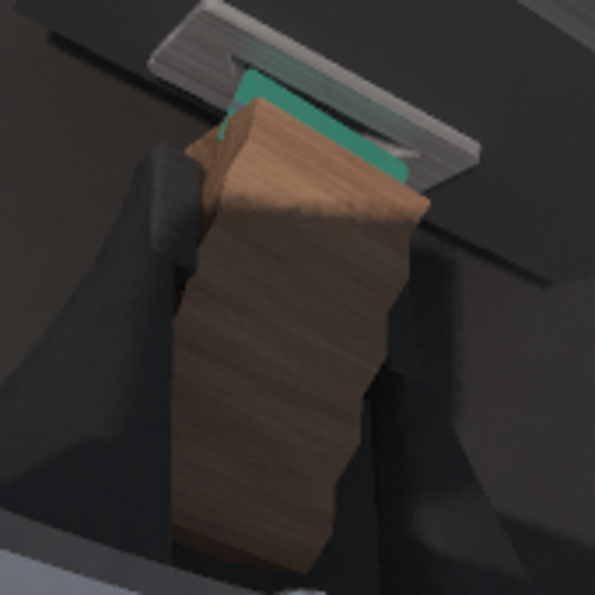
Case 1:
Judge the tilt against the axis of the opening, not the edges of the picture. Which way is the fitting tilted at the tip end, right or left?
Right
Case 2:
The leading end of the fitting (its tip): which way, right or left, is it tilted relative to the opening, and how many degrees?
Right, 5°
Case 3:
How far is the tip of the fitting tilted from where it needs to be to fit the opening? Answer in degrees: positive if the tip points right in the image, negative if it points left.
+5°
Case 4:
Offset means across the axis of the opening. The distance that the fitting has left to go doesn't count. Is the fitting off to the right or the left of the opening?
It's off to the right.
